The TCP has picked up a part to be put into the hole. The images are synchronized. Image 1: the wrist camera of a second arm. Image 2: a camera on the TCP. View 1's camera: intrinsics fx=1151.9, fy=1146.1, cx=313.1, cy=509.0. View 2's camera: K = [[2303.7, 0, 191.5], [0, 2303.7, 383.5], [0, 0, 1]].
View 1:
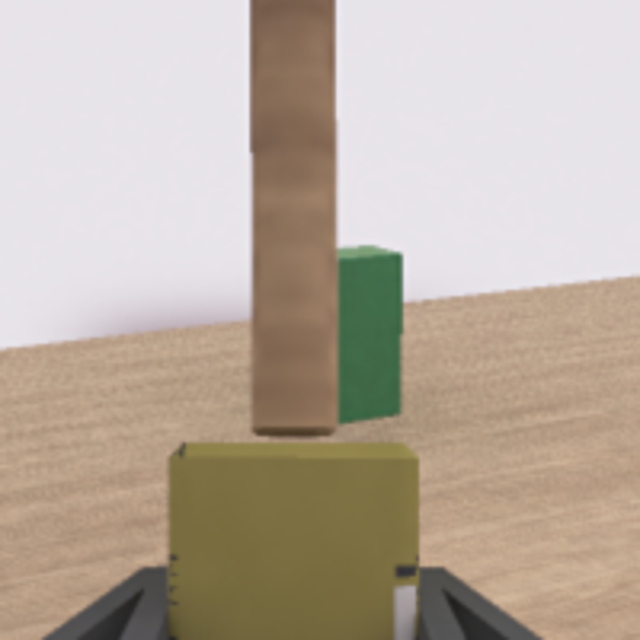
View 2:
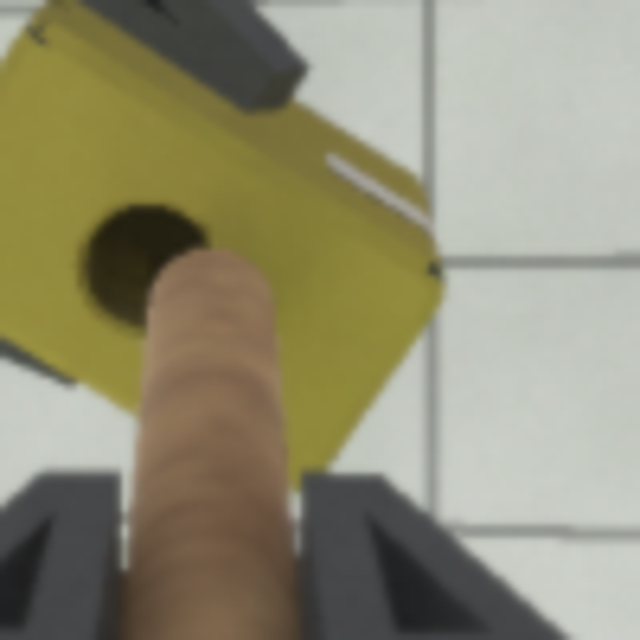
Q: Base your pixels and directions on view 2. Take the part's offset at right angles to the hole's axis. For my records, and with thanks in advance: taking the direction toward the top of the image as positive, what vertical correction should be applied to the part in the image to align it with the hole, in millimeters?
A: +2.4 mm
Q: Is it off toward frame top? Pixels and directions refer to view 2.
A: No
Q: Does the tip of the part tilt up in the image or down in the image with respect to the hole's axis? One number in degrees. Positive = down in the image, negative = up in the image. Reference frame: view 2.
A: -1
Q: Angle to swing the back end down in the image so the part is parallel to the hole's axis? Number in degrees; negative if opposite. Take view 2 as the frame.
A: -1
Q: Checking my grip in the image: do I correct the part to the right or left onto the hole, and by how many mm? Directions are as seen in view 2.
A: Left, 4.6 mm
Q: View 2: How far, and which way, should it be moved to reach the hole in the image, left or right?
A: 4.6 mm left
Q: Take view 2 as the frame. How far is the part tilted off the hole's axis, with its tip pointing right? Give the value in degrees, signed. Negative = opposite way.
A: -2
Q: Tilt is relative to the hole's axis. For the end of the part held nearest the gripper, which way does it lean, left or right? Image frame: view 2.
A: right
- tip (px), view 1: (294, 434)
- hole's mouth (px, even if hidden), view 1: (298, 446)
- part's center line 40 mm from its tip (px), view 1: (293, 47)
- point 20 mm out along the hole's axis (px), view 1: (298, 241)
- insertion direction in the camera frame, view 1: [0.00, 1.00, 0.03]
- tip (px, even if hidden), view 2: (211, 307)
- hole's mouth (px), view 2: (148, 268)
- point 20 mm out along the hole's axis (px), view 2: (127, 346)
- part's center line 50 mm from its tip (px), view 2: (210, 584)
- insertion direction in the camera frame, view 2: [0.05, -0.29, 0.95]
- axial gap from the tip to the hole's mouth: 1.4 mm
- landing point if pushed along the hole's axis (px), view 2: (212, 302)
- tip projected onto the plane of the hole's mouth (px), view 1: (294, 448)
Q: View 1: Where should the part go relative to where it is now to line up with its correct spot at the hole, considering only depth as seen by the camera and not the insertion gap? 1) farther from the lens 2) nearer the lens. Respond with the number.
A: 2
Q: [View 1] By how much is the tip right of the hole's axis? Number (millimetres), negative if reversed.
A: -0.4
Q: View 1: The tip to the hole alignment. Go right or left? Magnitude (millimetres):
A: right, 0.4 mm
